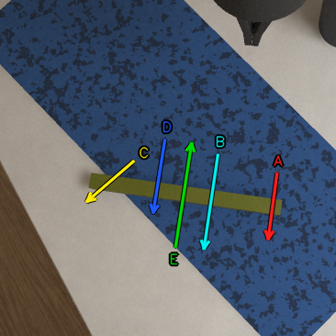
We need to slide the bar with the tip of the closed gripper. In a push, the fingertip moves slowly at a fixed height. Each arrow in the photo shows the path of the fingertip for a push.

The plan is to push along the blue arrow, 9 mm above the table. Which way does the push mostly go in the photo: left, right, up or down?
down

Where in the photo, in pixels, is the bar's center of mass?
(185, 194)

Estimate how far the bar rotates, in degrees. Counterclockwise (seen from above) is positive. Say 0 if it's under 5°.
23
